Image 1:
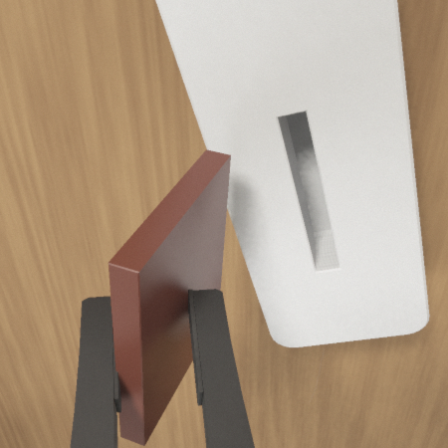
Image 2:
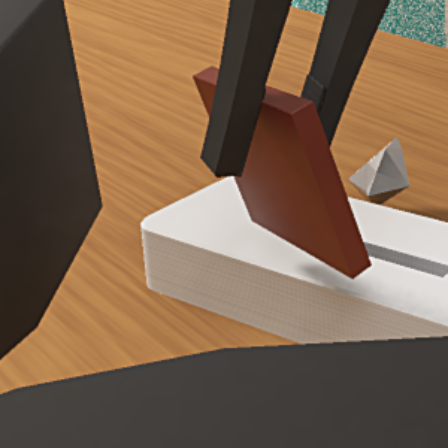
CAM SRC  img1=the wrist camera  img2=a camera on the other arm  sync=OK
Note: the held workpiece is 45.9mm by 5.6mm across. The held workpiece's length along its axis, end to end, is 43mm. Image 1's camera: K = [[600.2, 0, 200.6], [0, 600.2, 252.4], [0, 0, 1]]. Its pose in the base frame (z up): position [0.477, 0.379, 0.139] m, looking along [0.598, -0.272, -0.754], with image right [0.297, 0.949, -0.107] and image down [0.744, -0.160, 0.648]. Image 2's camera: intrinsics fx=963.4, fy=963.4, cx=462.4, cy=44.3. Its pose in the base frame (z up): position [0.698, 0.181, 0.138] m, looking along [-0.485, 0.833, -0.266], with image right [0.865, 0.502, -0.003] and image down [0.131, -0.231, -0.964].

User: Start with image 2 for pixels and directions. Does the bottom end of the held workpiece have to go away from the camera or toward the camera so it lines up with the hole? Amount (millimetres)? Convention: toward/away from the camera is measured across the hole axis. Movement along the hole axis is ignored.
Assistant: 17 mm away

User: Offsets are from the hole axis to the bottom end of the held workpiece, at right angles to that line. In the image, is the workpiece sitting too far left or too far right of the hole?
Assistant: Left

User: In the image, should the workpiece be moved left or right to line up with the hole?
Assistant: Right

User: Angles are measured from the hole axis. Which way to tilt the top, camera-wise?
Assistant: Away from the camera.

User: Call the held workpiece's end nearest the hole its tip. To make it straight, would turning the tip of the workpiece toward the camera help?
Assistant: Yes

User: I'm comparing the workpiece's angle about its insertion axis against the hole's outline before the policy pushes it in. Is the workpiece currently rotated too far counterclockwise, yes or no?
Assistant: No.
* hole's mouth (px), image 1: (311, 200)
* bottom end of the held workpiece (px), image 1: (213, 239)
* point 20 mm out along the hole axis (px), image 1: (314, 254)
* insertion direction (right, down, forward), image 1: [0.11, -0.65, 0.75]
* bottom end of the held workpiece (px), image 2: (308, 242)
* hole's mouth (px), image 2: (372, 249)
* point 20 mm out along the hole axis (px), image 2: (370, 178)
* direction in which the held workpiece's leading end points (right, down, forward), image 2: [0.25, 0.89, 0.39]
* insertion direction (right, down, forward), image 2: [0.00, 0.96, 0.27]
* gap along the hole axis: 12 mm
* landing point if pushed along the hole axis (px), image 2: (310, 285)
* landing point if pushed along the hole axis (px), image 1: (217, 209)

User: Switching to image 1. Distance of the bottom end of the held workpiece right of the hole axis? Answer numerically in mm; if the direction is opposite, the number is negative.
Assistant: -23

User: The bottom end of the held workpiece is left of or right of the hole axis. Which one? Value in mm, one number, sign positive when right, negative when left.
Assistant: -23
